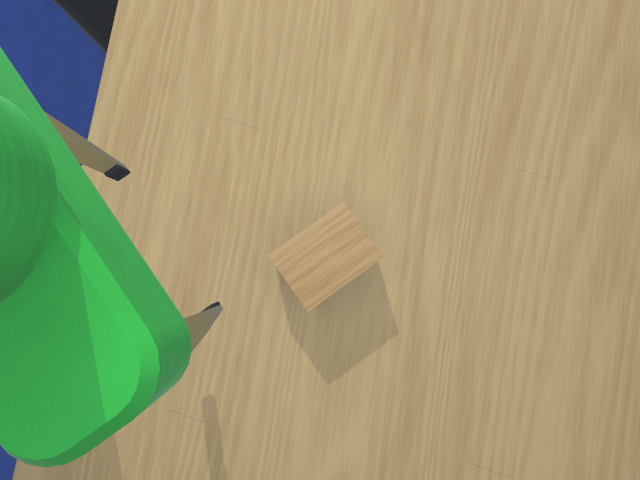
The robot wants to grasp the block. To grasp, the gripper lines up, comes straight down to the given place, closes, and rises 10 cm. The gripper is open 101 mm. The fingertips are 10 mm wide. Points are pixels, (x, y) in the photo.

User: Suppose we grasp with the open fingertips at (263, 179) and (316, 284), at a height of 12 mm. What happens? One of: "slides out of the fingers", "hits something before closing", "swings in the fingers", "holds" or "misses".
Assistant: hits something before closing
